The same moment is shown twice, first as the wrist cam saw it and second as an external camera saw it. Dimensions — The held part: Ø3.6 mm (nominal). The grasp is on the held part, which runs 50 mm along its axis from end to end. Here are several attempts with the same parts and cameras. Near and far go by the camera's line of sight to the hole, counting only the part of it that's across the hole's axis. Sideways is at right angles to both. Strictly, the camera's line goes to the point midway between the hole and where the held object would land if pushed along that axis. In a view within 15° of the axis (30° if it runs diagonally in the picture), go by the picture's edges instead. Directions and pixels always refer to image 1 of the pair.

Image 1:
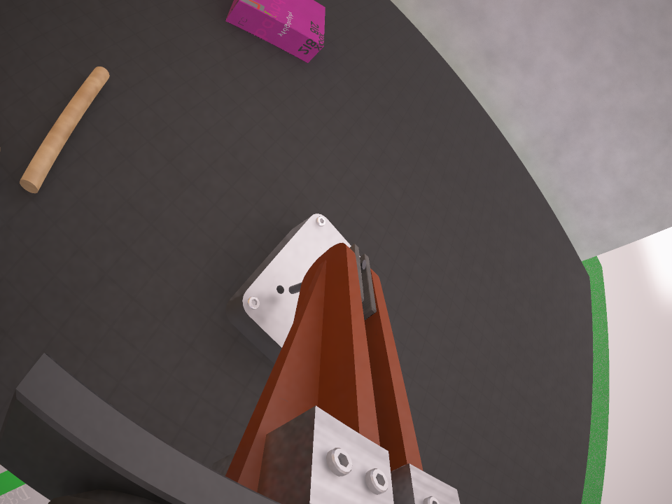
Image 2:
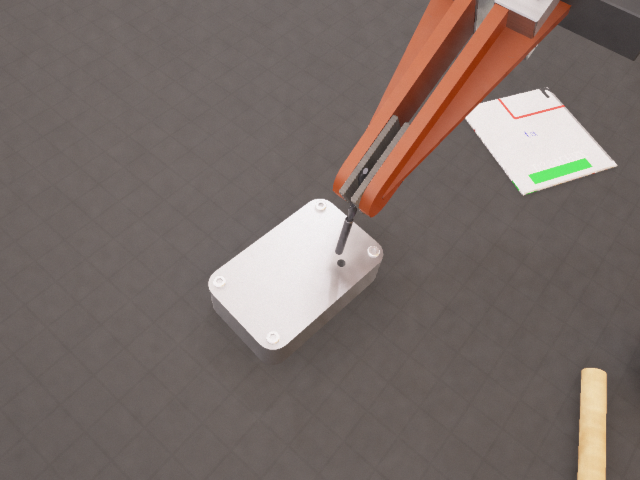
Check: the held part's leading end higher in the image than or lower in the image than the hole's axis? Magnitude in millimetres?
2.4 mm lower
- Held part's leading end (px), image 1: (291, 290)

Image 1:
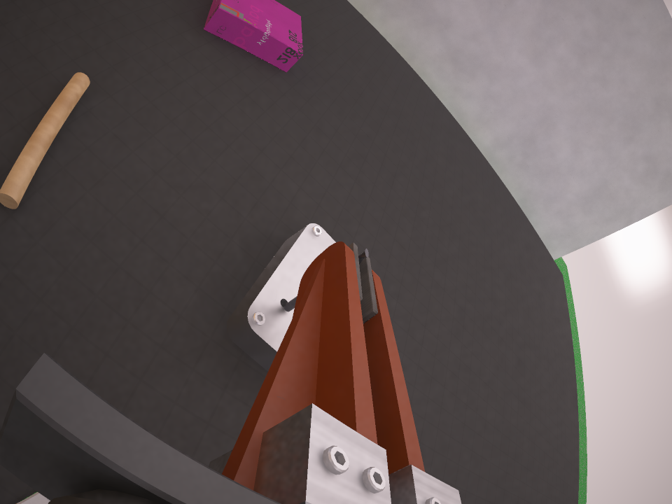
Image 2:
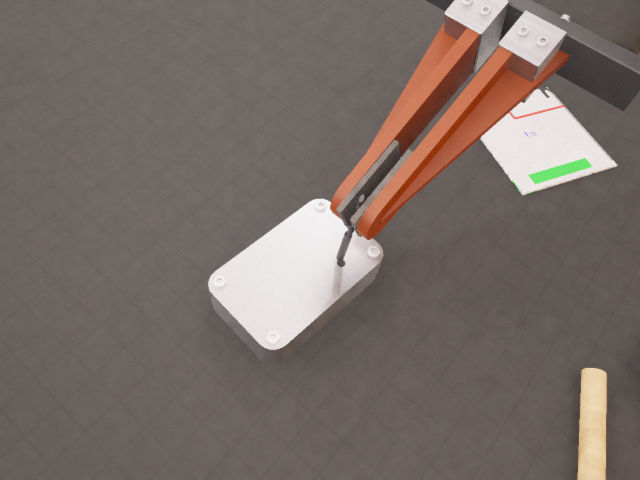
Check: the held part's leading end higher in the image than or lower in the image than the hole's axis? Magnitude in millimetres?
2.4 mm lower
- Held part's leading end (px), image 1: (287, 308)

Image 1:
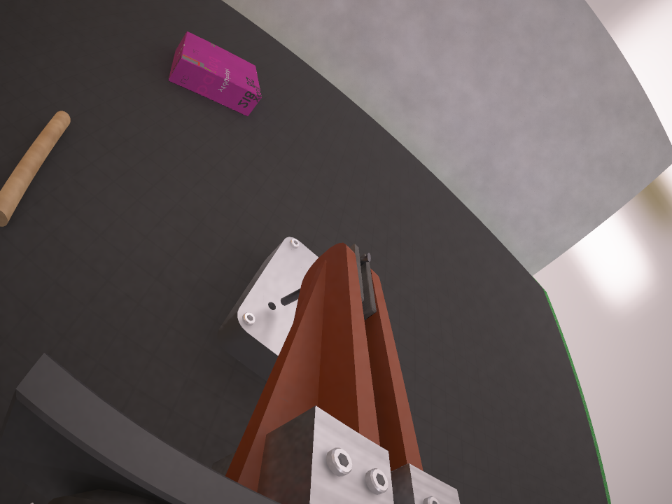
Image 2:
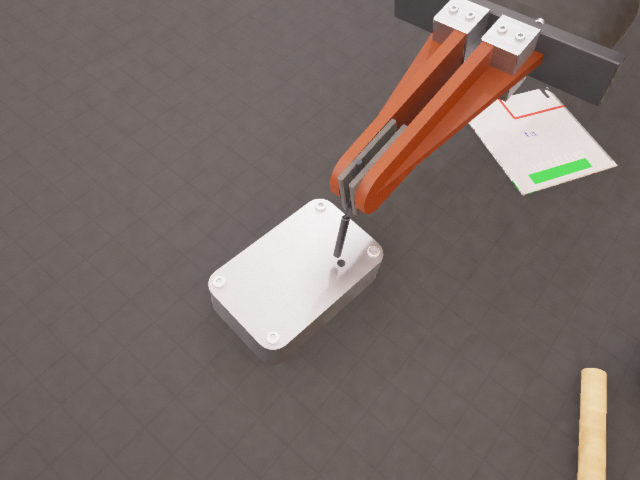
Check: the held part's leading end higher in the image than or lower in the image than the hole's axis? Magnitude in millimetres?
2.0 mm lower
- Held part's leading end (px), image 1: (283, 301)

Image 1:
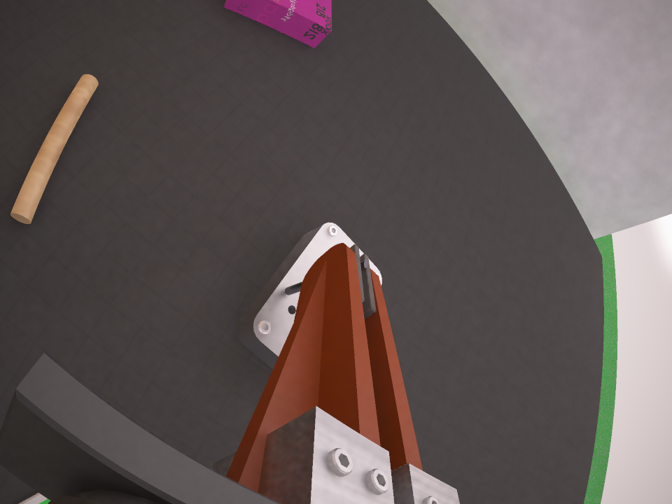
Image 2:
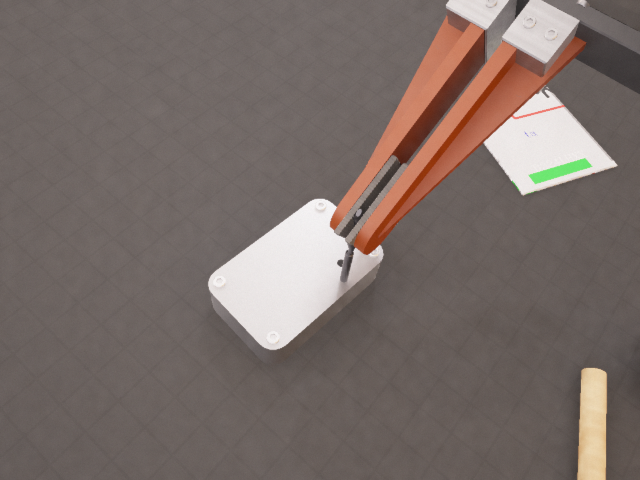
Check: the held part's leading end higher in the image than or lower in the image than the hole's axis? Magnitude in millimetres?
8.1 mm higher
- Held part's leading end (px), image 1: (287, 291)

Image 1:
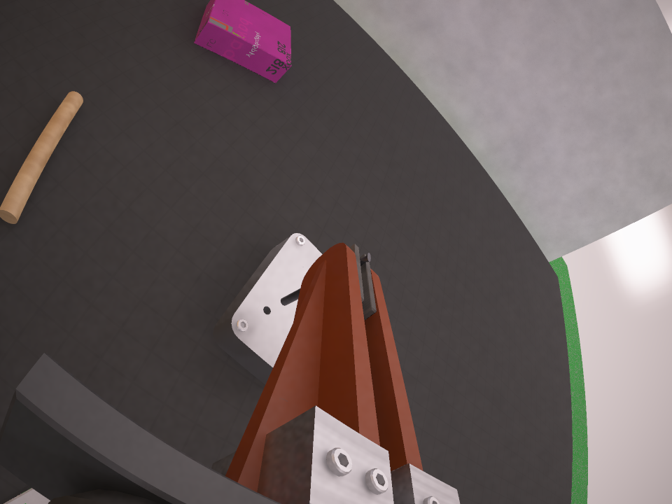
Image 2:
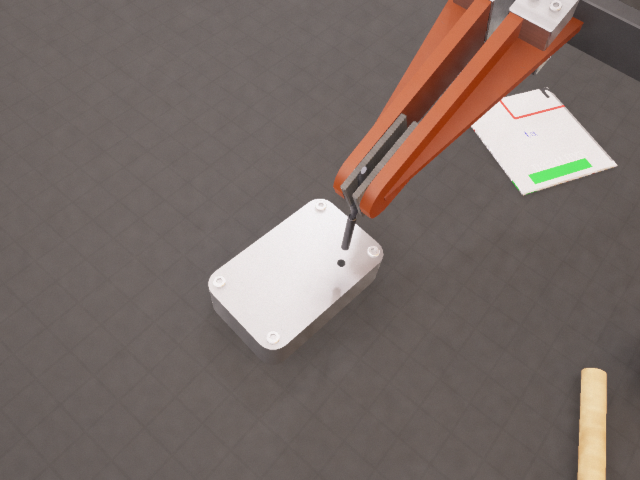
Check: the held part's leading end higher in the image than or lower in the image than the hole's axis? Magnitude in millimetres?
0.0 mm
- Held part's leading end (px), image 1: (283, 301)

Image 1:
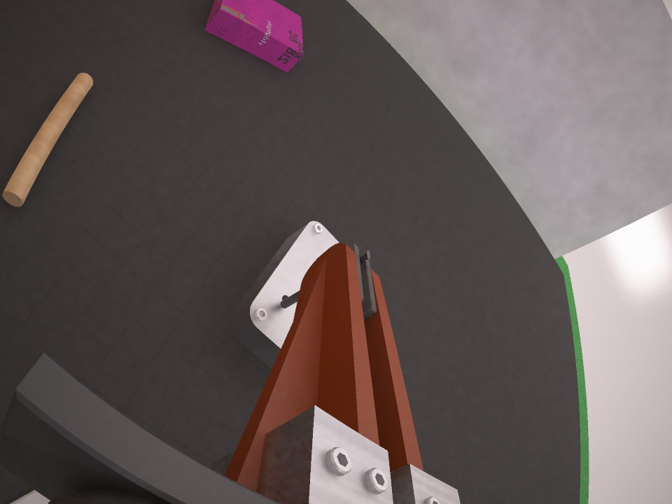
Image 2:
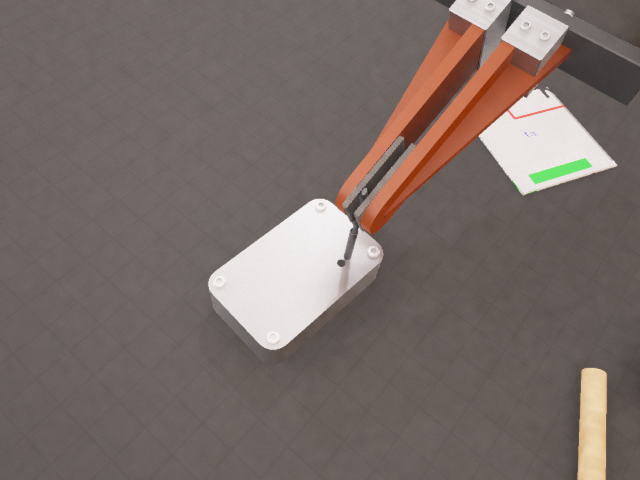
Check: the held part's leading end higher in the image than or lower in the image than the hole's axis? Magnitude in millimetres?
1.6 mm lower
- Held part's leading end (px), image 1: (283, 304)
